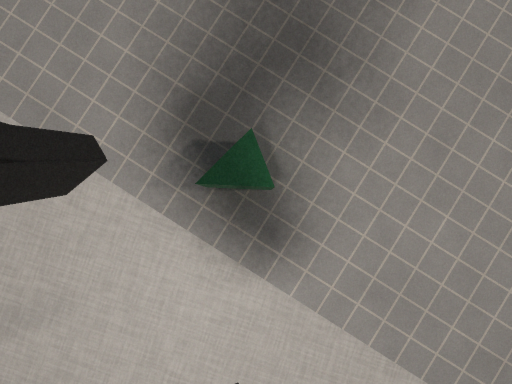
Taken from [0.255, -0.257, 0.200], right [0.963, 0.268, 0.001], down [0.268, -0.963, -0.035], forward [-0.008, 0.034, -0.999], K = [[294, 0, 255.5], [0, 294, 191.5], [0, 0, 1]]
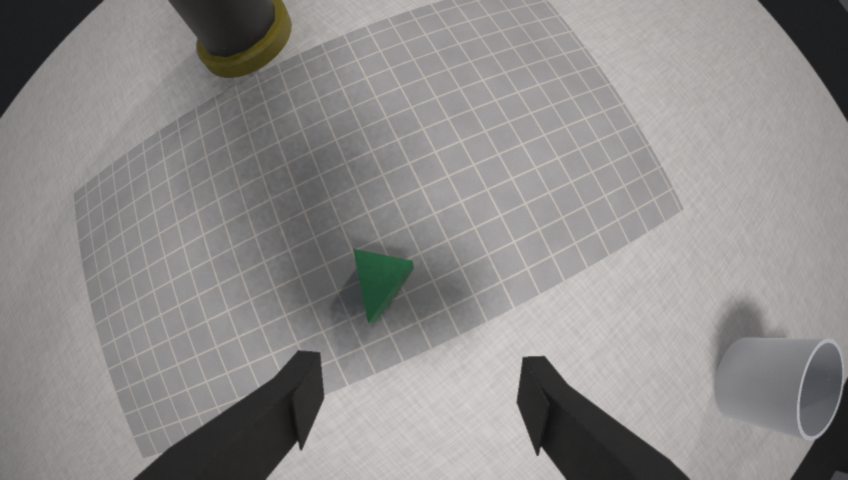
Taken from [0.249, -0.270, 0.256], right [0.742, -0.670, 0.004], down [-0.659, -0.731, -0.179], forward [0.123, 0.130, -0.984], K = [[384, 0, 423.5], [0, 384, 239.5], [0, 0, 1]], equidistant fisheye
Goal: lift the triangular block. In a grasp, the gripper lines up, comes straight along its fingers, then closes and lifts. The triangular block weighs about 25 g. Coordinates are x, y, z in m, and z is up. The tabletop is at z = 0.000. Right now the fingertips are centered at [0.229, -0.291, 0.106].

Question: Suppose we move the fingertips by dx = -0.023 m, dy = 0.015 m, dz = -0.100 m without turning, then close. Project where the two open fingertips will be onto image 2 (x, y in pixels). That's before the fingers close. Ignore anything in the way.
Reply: [321, 355] and [439, 361]

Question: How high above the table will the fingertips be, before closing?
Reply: 0.006 m

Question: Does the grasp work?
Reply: No.

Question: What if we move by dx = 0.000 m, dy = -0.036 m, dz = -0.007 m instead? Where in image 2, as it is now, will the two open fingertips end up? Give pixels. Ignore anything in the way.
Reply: [384, 435] and [566, 431]

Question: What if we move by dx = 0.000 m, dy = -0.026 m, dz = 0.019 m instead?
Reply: [358, 438] and [574, 434]
